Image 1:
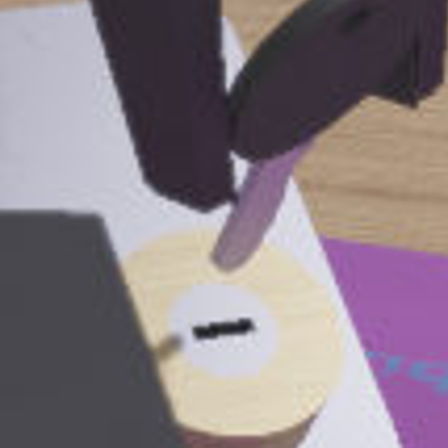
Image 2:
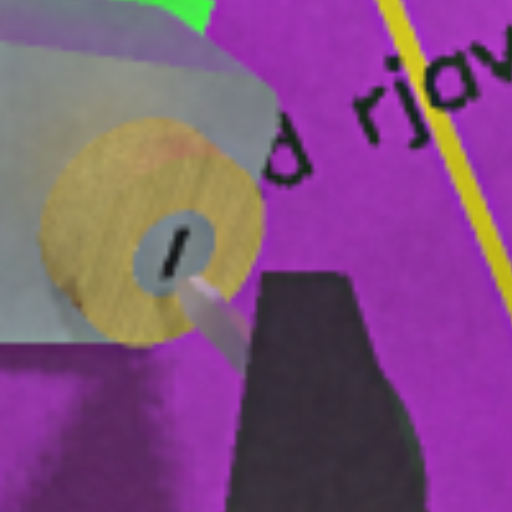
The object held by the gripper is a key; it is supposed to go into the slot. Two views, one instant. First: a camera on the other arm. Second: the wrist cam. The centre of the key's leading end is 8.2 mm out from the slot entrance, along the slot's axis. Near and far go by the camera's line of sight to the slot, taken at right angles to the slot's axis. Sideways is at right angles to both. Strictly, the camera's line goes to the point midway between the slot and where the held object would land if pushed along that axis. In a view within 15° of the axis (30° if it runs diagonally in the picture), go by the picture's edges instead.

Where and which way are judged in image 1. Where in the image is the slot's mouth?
(223, 329)

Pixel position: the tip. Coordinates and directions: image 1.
(231, 265)

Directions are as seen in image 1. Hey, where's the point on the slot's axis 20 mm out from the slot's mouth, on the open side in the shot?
(268, 234)

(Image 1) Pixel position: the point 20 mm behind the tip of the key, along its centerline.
(277, 164)

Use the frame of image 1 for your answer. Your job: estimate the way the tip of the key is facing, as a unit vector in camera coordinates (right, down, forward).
[-0.11, 0.47, 0.87]

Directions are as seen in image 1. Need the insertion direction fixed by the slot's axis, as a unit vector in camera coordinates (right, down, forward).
[-0.11, 0.47, 0.87]

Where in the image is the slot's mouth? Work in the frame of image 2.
(174, 254)

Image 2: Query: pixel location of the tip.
(181, 283)

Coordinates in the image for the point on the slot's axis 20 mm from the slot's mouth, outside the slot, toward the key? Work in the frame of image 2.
(251, 328)

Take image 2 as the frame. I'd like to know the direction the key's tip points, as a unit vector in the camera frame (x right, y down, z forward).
[-0.53, -0.57, 0.63]

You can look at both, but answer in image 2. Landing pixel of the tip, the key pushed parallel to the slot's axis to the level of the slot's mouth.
(151, 253)

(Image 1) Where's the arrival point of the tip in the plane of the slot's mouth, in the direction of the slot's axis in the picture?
(213, 303)

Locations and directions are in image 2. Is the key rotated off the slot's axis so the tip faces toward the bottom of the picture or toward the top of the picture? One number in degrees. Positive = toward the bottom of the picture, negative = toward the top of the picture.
0.0

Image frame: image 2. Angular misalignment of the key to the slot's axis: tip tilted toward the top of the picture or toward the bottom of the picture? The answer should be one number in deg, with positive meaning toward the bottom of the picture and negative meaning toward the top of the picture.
0.0

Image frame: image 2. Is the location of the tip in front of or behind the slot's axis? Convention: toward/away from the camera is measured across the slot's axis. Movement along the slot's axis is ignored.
In front

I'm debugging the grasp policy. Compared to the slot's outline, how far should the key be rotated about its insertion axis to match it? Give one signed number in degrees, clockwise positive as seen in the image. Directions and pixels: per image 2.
21.0°
